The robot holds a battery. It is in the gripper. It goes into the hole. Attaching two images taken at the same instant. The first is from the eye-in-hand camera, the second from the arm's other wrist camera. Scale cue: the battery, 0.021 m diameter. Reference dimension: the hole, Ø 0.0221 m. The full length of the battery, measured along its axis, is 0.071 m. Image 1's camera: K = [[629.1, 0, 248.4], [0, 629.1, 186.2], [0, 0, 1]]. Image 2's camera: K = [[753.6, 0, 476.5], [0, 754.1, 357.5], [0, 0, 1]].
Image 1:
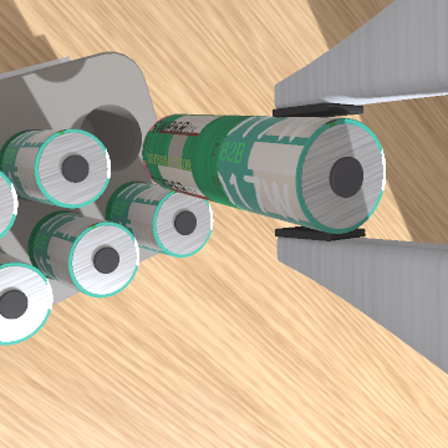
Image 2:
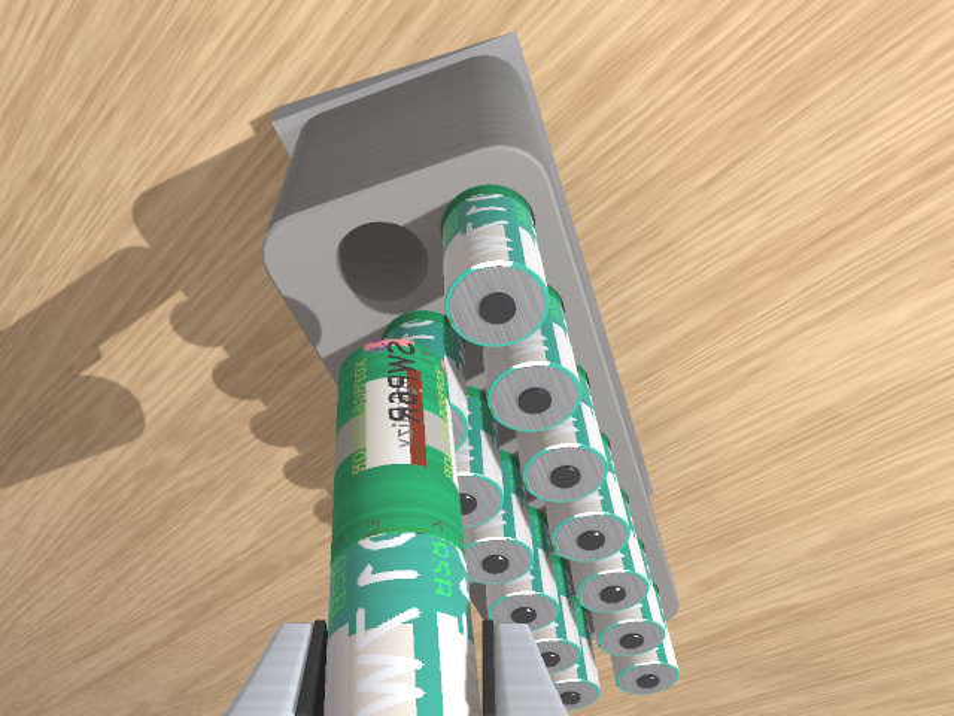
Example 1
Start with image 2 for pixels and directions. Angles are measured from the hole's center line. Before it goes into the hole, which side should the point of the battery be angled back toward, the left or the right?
It should be angled back toward the right.
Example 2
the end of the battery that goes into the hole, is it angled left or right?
left
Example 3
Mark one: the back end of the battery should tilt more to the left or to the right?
left
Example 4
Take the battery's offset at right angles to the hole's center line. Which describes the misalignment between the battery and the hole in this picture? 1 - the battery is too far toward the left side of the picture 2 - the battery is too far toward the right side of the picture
2
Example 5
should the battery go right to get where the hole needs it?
no
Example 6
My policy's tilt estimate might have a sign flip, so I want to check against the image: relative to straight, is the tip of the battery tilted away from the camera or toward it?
The tip is tilted toward the camera.
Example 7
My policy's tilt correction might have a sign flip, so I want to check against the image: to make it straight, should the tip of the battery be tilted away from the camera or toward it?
The tip should be tilted away from the camera.
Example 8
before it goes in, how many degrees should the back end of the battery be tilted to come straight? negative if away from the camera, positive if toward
+5°
